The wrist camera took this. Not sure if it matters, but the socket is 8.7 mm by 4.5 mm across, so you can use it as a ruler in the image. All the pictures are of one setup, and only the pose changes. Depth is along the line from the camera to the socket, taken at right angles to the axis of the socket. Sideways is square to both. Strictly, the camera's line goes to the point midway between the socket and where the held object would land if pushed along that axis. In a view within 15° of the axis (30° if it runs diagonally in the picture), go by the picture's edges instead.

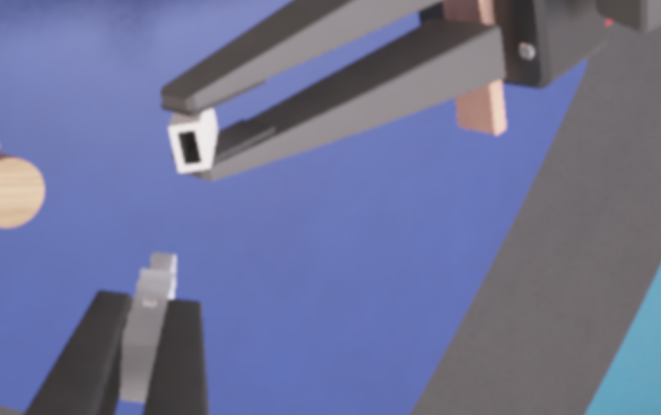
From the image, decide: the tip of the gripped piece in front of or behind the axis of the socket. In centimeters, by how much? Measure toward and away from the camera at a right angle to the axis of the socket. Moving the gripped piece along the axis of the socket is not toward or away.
0.16 cm behind
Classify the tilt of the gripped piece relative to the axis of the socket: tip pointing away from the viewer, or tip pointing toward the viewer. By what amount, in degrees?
0 degrees
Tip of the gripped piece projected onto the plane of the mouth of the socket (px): (191, 154)
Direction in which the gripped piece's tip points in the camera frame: [0.08, -0.26, 0.96]
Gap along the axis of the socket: 5.32 cm

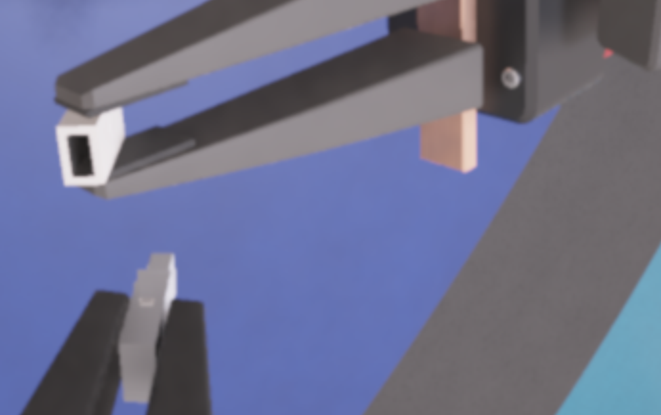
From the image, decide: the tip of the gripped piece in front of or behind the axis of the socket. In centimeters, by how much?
1.29 cm behind
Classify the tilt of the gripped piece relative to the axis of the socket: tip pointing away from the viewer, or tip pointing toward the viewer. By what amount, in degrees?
0 degrees
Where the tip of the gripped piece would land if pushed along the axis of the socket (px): (168, 251)
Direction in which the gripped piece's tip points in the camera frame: [0.08, -0.26, 0.96]
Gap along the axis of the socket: 0.75 cm

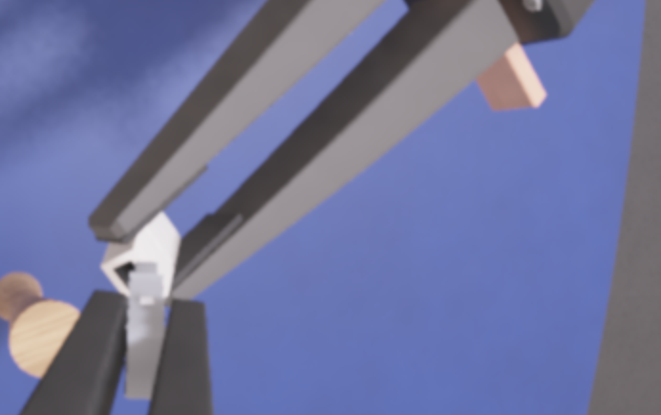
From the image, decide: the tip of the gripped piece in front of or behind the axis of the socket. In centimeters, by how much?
0.37 cm in front
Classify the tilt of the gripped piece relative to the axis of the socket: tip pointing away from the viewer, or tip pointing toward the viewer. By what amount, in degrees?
7 degrees away
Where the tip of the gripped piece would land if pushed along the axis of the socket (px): (149, 268)
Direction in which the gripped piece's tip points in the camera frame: [-0.05, -0.17, 0.98]
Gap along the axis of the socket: 0.46 cm

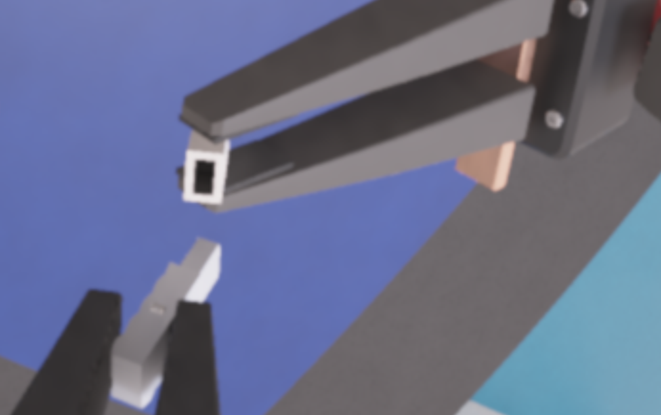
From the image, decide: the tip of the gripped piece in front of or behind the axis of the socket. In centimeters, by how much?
0.06 cm in front
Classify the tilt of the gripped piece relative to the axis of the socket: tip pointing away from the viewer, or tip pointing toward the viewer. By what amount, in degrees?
11 degrees toward
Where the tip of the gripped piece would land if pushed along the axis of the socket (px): (220, 177)
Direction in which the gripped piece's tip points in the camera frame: [0.41, -0.45, 0.79]
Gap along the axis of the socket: 2.73 cm

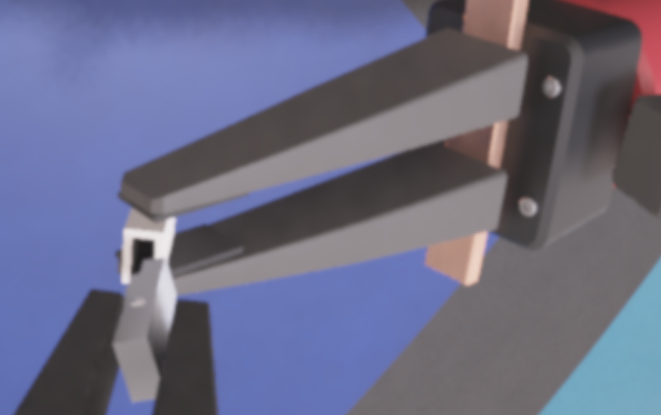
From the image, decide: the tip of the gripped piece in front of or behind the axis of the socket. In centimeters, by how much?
0.03 cm behind
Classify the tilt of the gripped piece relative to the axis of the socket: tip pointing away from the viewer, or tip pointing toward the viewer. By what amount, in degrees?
2 degrees away
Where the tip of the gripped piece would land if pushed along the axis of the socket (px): (162, 265)
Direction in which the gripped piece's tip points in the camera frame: [0.05, -0.21, 0.98]
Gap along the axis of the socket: 0.47 cm

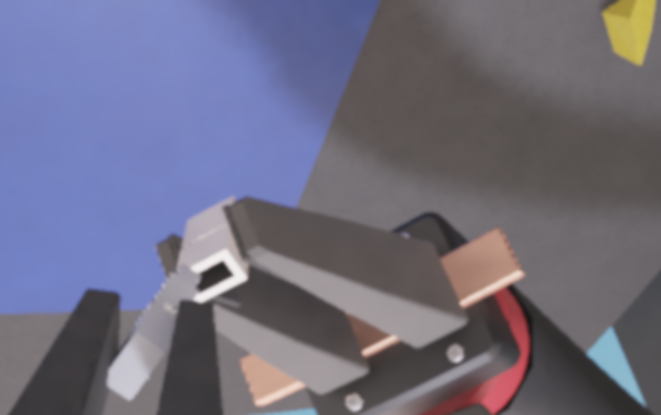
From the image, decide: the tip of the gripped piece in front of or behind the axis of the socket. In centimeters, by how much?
0.30 cm in front
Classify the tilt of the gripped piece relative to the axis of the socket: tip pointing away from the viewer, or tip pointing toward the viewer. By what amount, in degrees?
5 degrees away
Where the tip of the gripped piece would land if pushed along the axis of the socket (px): (186, 259)
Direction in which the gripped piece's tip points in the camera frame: [0.21, -0.15, 0.97]
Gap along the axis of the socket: 0.93 cm

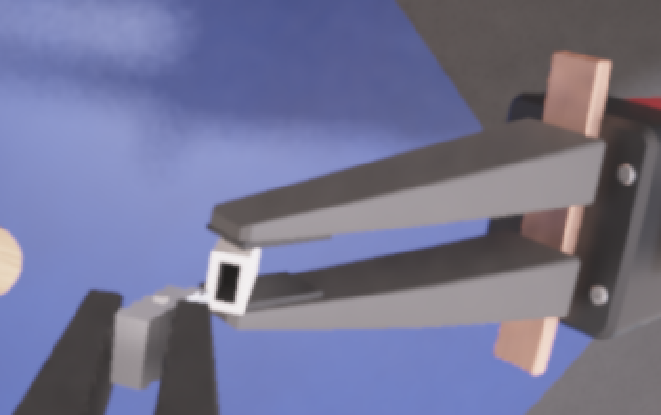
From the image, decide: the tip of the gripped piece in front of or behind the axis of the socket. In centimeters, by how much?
0.31 cm behind
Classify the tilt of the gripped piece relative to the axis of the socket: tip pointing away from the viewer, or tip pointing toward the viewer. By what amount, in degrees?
4 degrees away
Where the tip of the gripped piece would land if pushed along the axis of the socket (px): (207, 290)
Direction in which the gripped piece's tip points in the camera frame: [0.33, 0.07, 0.94]
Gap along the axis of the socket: 1.00 cm

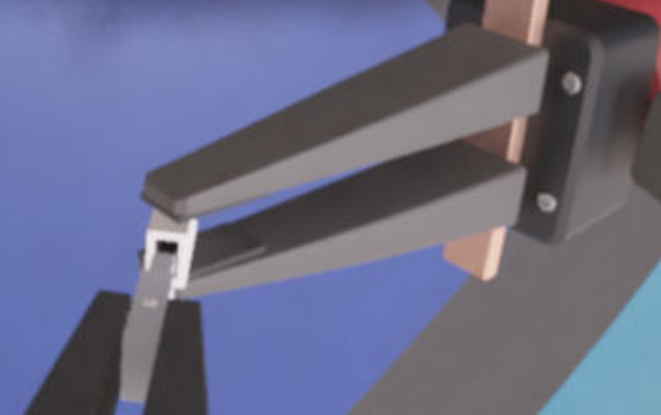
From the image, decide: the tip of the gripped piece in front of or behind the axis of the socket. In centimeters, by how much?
0.00 cm
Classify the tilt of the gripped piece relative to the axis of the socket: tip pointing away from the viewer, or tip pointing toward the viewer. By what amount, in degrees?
0 degrees
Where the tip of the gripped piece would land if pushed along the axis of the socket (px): (166, 259)
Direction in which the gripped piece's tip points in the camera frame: [0.08, -0.26, 0.96]
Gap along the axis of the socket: 0.45 cm
